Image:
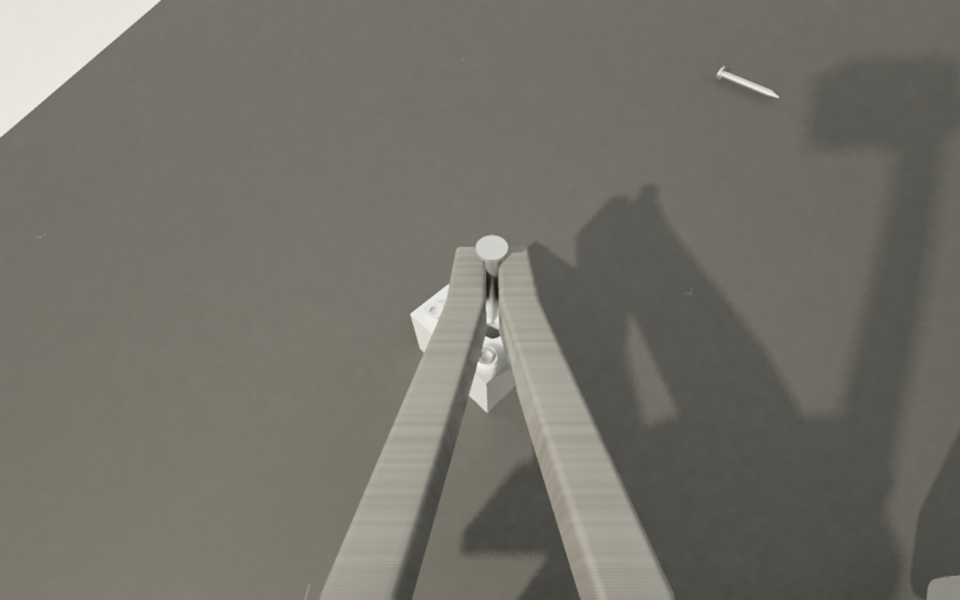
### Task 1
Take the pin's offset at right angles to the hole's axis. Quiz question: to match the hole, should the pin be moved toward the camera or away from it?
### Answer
Away from it

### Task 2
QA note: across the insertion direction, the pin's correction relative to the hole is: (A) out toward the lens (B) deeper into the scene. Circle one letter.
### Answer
B

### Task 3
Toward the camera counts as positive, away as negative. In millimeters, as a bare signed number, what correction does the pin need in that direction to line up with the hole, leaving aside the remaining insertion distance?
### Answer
-1.2
